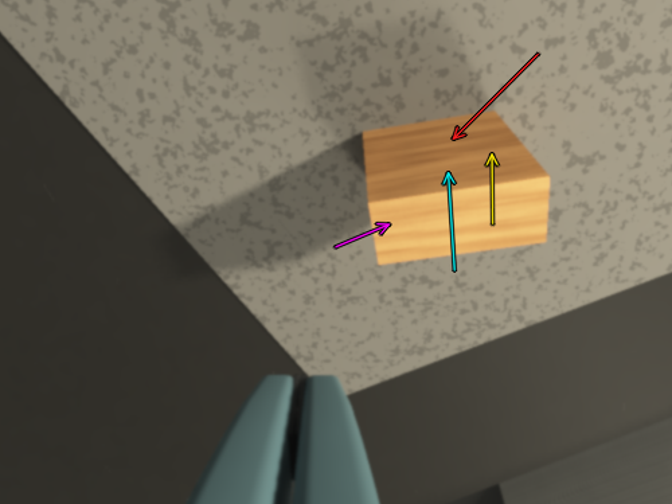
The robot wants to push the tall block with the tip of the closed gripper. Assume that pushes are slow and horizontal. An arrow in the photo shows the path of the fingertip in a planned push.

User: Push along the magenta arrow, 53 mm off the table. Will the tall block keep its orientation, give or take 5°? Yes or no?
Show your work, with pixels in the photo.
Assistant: The push goes from (335, 247) to (388, 224).
In the photo, it goes mostly right.
The center of mass is at (442, 179). Projected to the push's height, it's at (450, 198).
The push's line passes through the center of mass.
Pushing right, through the center of mass, slides it with almost no turn.
Answer: Yes
